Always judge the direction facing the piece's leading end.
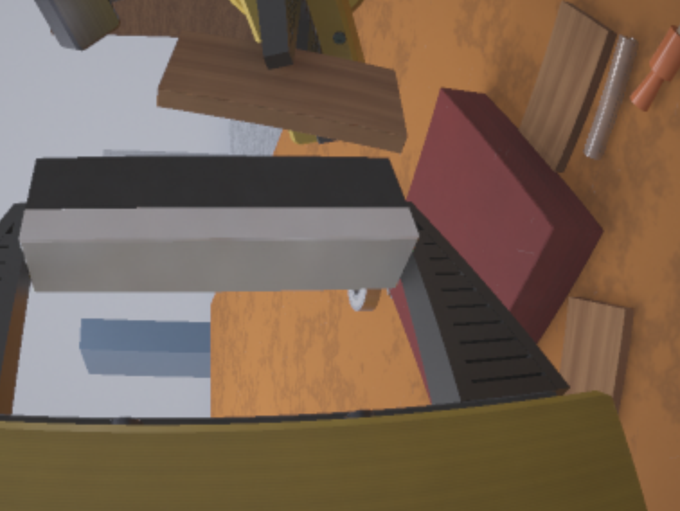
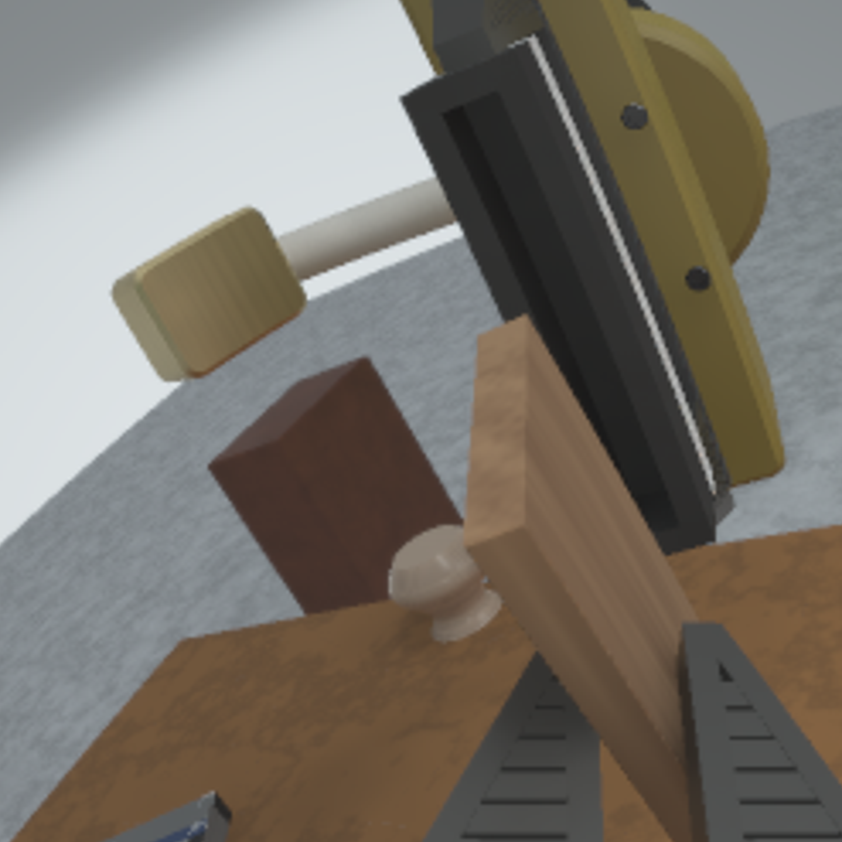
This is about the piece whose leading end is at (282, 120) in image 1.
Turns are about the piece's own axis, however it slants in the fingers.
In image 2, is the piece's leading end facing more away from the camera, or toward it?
away
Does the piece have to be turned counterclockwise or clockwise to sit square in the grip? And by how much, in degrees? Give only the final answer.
counterclockwise, 27°
